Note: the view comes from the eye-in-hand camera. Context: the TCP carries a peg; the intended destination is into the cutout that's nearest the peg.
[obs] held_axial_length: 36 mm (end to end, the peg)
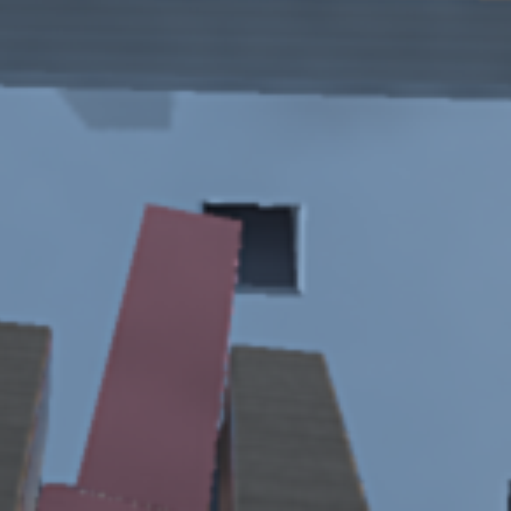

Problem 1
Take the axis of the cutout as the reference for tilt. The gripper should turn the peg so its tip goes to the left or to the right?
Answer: So the tip goes to the left.
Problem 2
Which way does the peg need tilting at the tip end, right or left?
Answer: Left
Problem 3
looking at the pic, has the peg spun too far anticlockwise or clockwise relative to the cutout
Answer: clockwise
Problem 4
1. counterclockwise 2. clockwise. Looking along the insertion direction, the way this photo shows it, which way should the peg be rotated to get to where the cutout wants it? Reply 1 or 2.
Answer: 1
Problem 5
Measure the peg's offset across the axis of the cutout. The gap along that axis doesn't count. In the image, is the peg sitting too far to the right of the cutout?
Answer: No
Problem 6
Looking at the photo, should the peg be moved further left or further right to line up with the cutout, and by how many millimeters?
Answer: Further right, 5.6 mm
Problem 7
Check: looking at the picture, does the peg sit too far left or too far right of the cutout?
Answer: Too far left
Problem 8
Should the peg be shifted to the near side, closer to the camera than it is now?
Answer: No
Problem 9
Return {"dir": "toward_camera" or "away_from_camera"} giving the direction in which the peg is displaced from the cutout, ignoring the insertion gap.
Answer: {"dir": "toward_camera"}
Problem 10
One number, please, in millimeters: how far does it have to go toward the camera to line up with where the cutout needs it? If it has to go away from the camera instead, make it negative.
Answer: -8.0 mm
